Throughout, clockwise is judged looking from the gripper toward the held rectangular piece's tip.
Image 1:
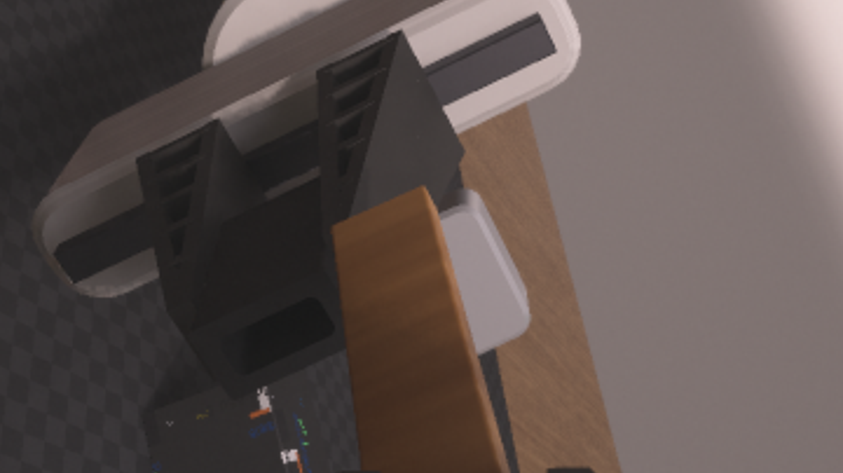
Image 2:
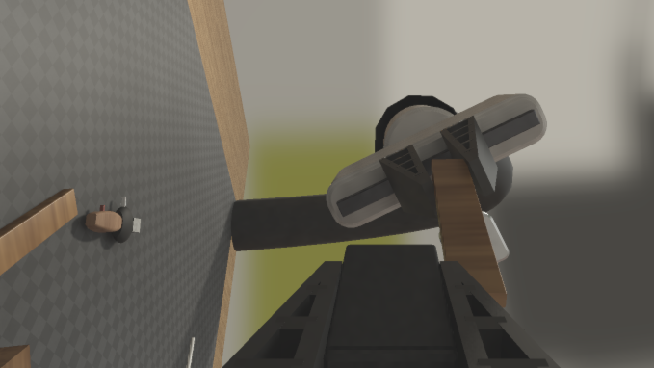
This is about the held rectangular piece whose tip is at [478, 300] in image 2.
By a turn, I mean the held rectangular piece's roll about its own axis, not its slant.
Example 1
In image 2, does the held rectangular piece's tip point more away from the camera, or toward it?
toward
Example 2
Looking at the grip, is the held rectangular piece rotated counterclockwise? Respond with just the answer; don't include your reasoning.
yes
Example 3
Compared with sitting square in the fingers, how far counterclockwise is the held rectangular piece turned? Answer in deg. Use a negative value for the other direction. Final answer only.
+22
